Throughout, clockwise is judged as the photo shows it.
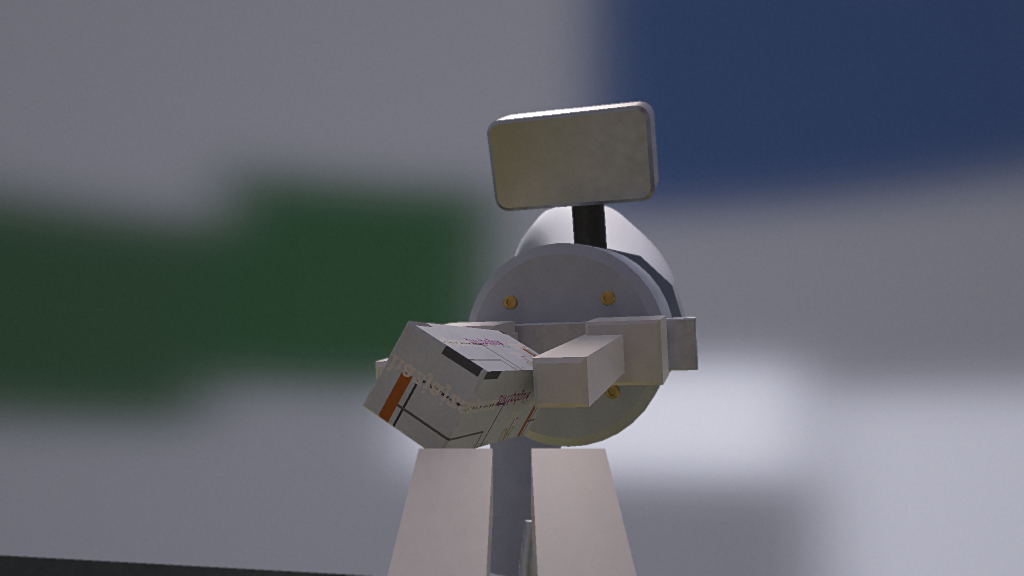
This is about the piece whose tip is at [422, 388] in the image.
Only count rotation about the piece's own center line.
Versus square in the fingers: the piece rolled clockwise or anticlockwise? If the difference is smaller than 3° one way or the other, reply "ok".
clockwise
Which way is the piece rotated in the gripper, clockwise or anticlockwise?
clockwise
